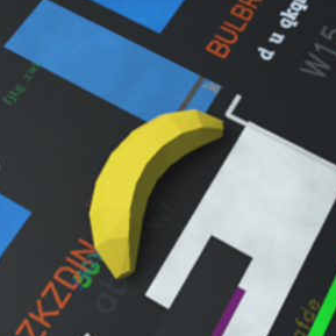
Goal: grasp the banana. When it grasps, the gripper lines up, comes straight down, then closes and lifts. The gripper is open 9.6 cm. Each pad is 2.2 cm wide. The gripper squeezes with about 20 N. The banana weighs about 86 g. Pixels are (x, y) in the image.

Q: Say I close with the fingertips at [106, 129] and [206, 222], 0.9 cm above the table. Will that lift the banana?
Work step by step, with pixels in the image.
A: Way in: clear.
The fingers overlap it by 2.2 cm from their tips.
Width at the pads: 3.8 cm
Once gripped, the pads press on it head-on.
Weight: about 86 g
Center of mass: [143, 173], 1.2 cm horizontally from the middle of where it's gripped
The pads can hold that.
Answer: Yes.
